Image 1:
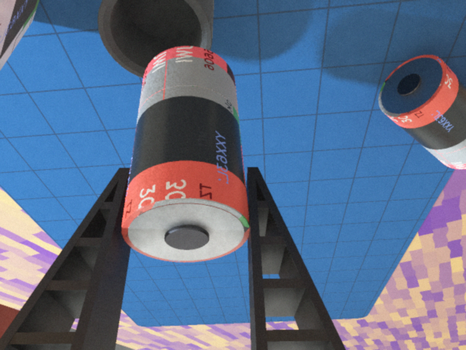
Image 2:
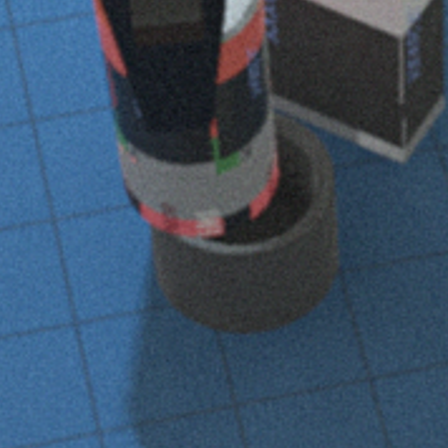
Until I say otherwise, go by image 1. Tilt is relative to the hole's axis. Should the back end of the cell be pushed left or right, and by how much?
Left, 3°

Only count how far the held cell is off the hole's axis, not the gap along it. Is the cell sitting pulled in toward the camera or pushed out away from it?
Pushed out away from the camera, 5 mm.

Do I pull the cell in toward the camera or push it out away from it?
Pull it in toward the camera, 5 mm.

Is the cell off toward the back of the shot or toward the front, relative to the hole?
Toward the back

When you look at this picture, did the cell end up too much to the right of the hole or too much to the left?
right

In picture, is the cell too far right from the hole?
Yes

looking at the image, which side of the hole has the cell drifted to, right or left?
right
